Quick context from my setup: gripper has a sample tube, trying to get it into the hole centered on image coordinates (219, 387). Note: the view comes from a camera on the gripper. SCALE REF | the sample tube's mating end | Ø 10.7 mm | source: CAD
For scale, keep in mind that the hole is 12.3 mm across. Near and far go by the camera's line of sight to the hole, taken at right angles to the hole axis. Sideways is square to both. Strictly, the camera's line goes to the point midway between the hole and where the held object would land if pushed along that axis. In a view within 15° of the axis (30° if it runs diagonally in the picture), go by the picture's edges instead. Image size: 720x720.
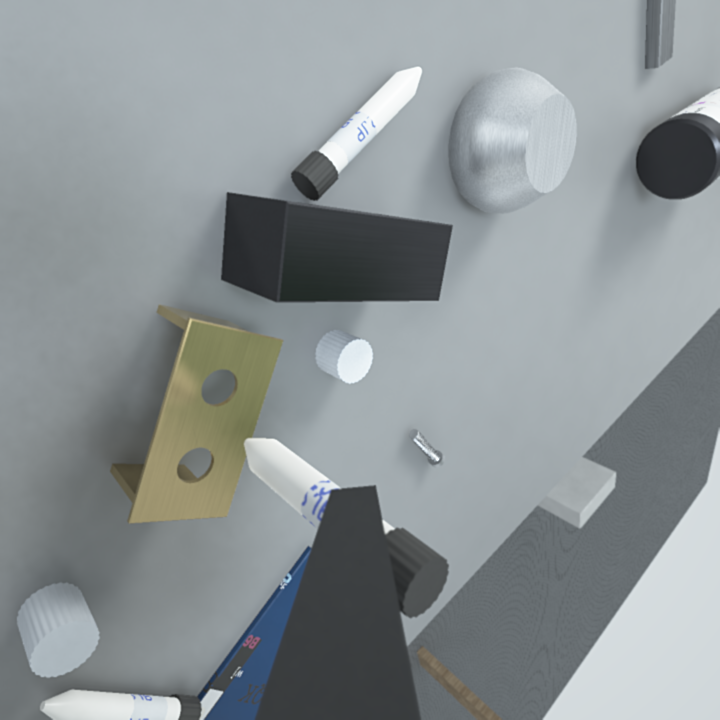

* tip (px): (248, 442)
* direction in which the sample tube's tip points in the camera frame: [-0.65, -0.30, 0.70]
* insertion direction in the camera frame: [-0.65, -0.30, 0.70]
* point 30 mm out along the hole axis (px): (271, 425)
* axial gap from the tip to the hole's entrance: 18.8 mm
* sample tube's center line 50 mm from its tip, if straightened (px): (359, 533)
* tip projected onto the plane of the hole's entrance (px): (218, 418)
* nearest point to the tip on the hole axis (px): (250, 409)
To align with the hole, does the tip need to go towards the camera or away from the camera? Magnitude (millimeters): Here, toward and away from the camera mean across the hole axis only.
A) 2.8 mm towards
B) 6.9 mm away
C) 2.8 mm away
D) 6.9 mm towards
D
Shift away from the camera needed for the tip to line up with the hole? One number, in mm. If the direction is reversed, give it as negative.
-6.9
